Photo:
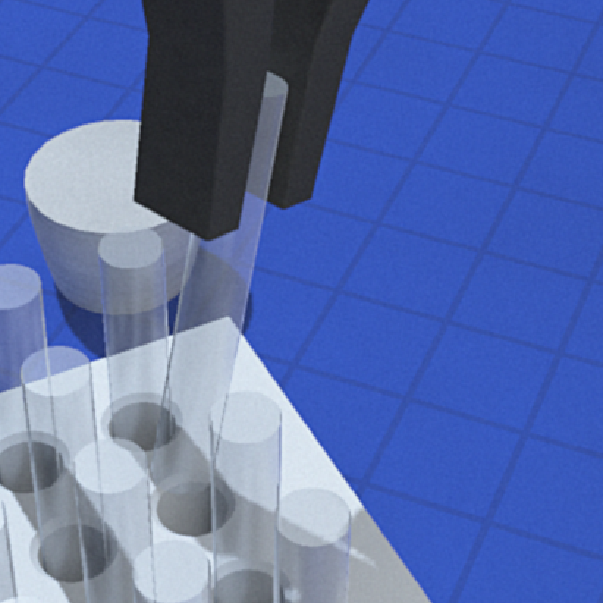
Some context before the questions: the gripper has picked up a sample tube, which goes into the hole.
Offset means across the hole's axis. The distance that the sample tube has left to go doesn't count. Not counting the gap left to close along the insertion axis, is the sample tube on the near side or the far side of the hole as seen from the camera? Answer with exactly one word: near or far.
far

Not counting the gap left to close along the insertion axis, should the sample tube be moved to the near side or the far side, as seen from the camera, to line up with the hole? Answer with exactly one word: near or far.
near

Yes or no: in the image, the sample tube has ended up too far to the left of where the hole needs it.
Yes

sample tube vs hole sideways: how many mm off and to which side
1.4 mm, left

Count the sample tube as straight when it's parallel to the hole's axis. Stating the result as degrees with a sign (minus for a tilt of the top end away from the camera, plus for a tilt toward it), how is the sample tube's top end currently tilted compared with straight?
-11.9°

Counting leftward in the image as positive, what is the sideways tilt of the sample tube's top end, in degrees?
-10.5°
